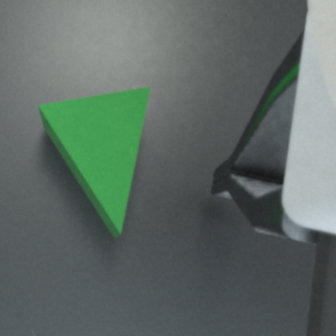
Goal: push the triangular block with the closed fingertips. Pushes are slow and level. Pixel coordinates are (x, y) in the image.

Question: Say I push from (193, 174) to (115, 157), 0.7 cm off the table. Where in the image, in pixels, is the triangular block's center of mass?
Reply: (101, 149)

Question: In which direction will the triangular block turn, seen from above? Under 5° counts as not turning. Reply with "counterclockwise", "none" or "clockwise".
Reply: none
